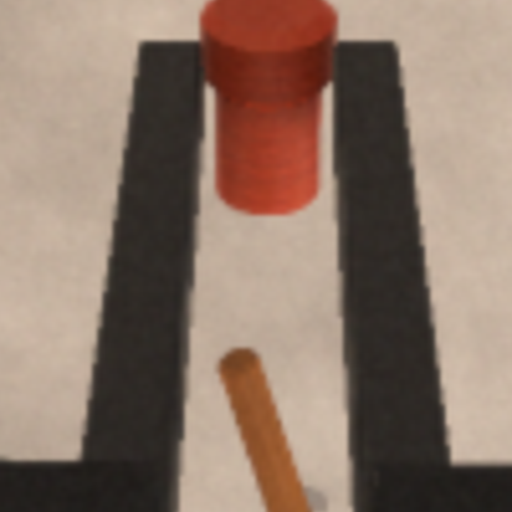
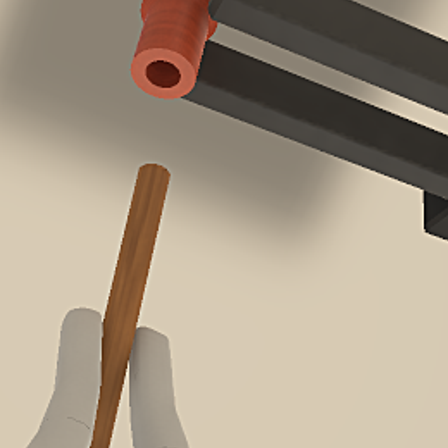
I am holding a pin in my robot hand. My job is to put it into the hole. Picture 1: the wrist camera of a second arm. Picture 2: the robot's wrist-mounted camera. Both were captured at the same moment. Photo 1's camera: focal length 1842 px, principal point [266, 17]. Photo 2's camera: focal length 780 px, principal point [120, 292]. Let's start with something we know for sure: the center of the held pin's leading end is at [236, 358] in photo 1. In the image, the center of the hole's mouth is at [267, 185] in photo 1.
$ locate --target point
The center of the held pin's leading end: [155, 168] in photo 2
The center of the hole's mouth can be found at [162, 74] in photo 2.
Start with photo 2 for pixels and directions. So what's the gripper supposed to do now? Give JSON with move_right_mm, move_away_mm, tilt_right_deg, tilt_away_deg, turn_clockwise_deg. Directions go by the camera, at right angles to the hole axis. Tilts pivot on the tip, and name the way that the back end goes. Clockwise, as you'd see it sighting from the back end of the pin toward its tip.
{"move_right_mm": -3.0, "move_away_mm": 3.1, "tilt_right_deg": -2, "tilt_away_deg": -16, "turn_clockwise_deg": 0}
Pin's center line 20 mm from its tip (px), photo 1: [280, 486]
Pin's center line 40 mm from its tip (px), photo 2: [100, 409]
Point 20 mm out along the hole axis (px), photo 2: [139, 158]
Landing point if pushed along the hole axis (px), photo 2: [182, 66]
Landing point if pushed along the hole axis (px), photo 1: [236, 197]
